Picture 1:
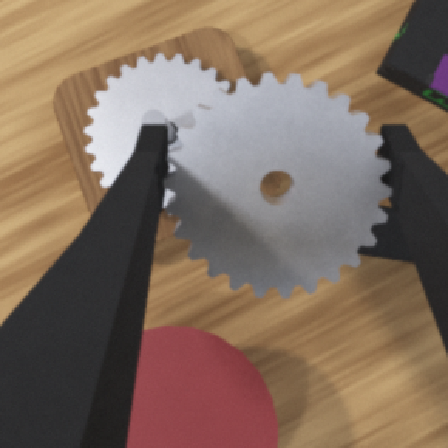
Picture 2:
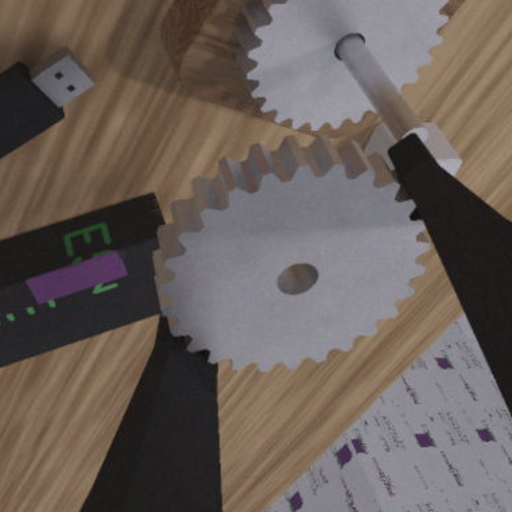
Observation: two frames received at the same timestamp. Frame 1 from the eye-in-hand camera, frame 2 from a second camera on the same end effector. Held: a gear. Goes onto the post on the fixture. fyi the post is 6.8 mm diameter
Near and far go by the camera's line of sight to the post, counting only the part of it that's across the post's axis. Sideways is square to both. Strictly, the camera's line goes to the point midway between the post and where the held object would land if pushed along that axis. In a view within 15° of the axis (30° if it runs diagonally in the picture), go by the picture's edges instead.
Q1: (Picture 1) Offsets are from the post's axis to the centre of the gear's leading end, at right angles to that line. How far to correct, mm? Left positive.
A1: 32.7 mm
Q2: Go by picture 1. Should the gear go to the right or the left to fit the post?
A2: It should go to the left.
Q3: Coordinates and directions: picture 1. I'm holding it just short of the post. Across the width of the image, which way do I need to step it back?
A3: To the left.
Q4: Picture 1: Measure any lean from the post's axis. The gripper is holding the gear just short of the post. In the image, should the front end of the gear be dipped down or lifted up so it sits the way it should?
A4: down
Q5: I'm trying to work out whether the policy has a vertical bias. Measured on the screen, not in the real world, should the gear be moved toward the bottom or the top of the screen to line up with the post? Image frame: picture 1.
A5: Top
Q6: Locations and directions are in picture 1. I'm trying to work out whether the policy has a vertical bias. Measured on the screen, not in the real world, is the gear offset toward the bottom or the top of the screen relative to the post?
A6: Bottom
